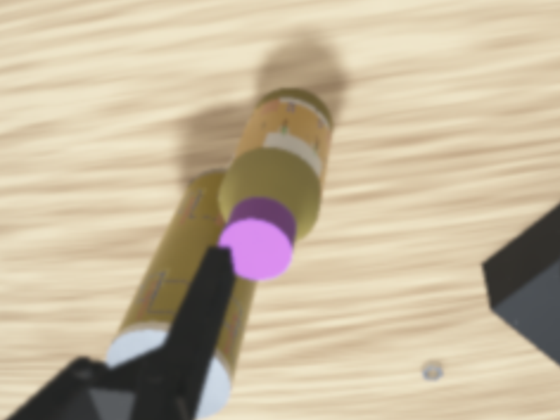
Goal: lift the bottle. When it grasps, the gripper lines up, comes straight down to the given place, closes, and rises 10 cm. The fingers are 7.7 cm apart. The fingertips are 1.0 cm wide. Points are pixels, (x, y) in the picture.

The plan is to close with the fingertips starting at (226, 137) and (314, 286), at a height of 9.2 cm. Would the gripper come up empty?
No.
